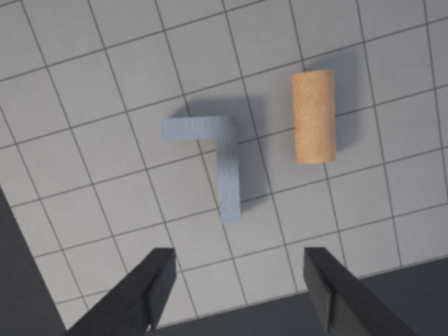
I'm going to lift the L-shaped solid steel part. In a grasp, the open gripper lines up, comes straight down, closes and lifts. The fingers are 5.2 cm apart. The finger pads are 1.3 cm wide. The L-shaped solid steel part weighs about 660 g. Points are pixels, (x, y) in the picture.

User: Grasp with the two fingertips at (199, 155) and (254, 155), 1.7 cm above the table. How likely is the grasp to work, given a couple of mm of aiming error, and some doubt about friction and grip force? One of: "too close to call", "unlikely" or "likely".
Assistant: likely
